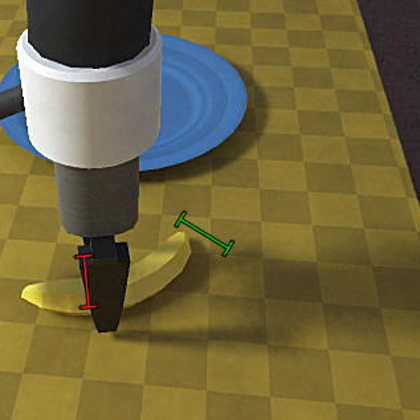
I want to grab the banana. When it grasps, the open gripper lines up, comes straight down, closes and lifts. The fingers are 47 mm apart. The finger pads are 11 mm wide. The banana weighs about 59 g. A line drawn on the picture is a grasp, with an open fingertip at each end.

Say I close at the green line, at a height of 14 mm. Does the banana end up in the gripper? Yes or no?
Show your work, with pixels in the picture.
Open fingertips: (180, 219) and (228, 248)
Way in: clear.
Between the pads: nothing. They close 5 mm short of it.
Answer: No
